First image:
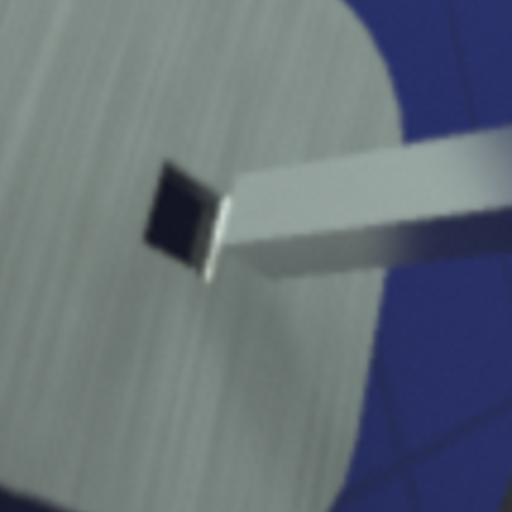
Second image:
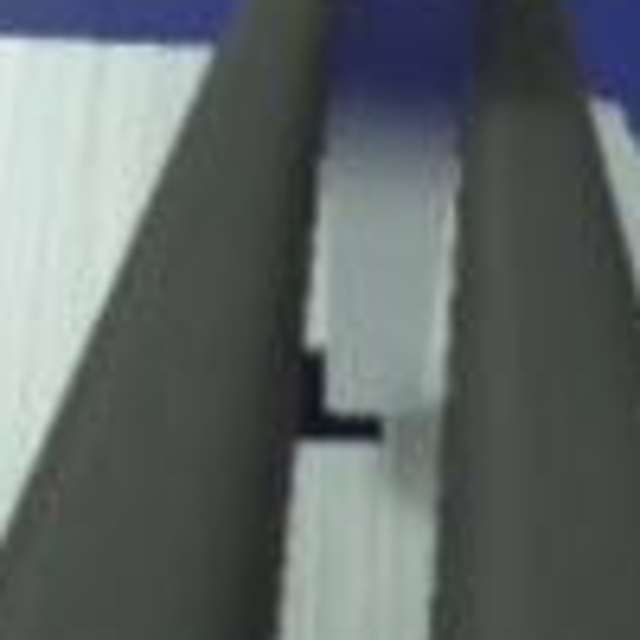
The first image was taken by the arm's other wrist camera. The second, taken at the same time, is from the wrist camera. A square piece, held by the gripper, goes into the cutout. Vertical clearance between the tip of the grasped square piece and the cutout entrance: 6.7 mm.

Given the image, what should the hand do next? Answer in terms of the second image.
Turn the square piece 2.7° counterclockwise, as seen from its tail end. Move the square piece 3 mm left. Then guide it straight in.
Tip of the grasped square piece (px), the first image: [254, 227]
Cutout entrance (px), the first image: [186, 219]
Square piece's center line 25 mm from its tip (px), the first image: [457, 198]
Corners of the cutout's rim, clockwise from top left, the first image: [166, 161], [226, 199], [207, 276], [144, 240]
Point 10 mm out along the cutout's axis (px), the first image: [256, 209]
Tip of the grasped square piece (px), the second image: [375, 371]
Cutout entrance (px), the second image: [337, 394]
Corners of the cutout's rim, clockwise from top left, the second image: [289, 346], [387, 349], [385, 442], [285, 438]
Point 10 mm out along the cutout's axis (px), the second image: [338, 355]
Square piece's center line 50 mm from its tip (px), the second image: [396, 86]
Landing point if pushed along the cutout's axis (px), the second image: [373, 397]
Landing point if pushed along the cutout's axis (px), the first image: [208, 234]
